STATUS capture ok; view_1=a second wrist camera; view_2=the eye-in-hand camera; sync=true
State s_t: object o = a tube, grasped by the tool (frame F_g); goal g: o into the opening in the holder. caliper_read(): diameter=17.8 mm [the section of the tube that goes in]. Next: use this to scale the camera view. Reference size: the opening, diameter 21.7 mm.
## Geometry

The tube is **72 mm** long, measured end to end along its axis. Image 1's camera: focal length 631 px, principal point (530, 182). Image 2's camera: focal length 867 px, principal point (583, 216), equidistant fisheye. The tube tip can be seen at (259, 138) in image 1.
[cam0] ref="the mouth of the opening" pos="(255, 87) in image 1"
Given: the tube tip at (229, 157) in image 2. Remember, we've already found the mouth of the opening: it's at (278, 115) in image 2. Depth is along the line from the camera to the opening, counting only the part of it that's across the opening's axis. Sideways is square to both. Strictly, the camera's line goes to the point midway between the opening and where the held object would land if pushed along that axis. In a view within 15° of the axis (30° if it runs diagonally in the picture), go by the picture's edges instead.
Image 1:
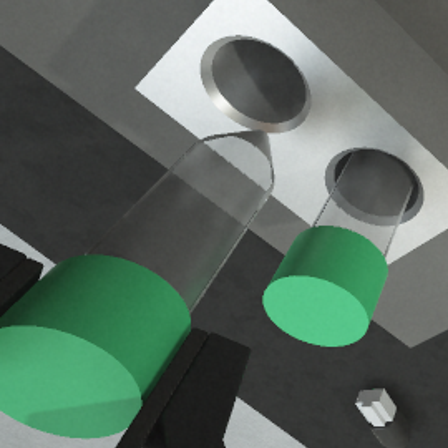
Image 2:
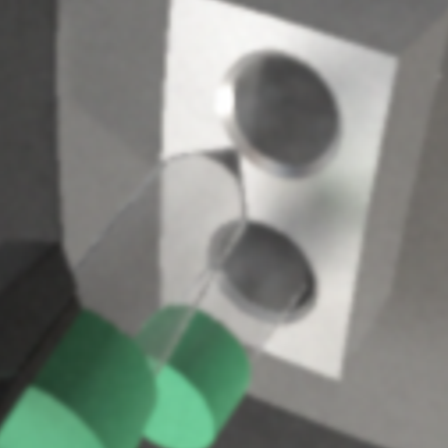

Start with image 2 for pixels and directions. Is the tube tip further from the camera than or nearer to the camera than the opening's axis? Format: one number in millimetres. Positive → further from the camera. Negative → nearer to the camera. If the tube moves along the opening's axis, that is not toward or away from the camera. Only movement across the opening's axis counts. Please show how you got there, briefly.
Image 2: leading end at (229, 157), opening at (278, 115)
Image 1: leading end at (259, 138), opening at (255, 87)
Let g be the gap along the axis, d the offset away from image 2's camera, and s the offset downward in image 2
s ≈ -0.4 mm
In image 2 it looks 11.4 mm out along the axis: 0.6 g + 0.8 d = 11.4
In image 1 it looks 7.7 mm across the axis (right is positive): 0.78 d + 0.63 s = 7.7
Solving: g = 5.4 mm, d = 10.2 mm
Answer: 10.2
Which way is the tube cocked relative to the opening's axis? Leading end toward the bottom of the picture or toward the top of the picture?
up
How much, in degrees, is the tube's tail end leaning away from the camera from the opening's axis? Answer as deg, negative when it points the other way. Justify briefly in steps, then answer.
Leading end at (229, 157)
50 mm back along its center line: (107, 330)
If it were straight, that would be at (61, 321)
The difference has a component of 23.9 px nearer to the camera
At about 4.06 px/mm, that's 23.9 / 4.06 = 5.9 mm
Its tail end leans asin(5.9 / 50) = 7° that way, so its leading end points further from the camera
Answer: -7
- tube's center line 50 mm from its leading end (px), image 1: (145, 277)
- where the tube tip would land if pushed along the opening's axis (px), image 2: (243, 144)
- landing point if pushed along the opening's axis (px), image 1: (269, 125)
